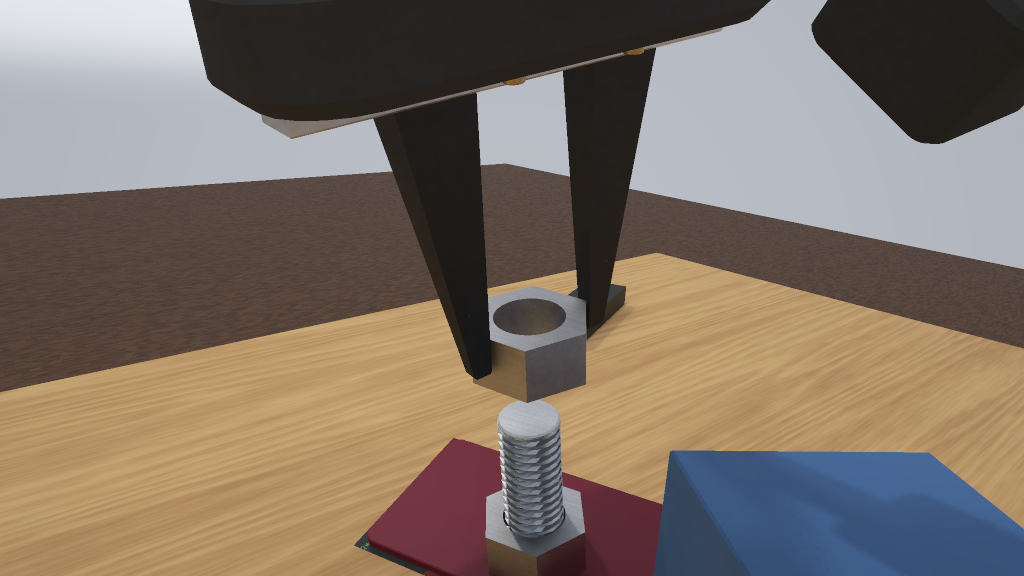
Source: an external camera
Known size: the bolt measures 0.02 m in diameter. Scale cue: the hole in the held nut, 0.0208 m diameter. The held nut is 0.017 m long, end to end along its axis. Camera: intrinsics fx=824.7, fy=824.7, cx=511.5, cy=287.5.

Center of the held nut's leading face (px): (531, 366)
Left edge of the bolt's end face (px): (499, 418)
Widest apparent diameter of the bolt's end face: 58 px
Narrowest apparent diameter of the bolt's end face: 36 px
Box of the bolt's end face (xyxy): [499, 399, 557, 435]
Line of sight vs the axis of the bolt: 52°
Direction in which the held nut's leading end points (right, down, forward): [0.04, 0.88, 0.47]
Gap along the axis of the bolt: 20 mm
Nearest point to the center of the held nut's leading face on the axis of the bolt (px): (525, 362)
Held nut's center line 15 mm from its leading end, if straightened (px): (528, 322)
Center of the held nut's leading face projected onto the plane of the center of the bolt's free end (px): (534, 421)
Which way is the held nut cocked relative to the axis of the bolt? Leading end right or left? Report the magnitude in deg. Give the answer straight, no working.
Left, 1°
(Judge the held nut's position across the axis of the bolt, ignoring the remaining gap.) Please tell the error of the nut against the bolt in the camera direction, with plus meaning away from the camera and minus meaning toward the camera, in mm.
-2 mm
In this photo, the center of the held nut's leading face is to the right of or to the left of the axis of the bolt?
Right
